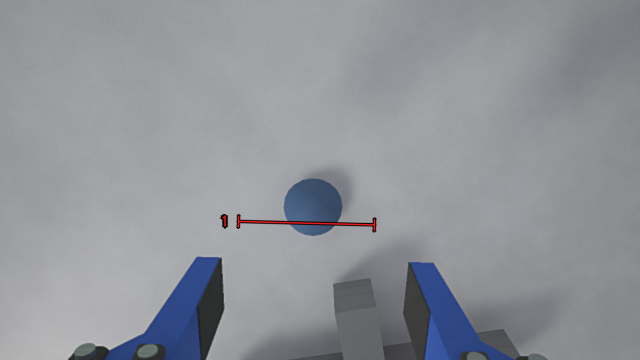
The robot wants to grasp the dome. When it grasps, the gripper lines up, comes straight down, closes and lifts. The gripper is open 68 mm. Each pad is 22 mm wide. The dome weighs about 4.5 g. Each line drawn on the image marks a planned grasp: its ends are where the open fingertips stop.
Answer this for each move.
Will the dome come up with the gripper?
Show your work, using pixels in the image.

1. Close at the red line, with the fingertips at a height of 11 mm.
Open fingertips: (238, 221) and (374, 224)
Way in: clear.
The fingers overlap it by 4 mm from their tips.
They meet a corner or a slope.
That's too steep for friction to hold.
Answer: No.
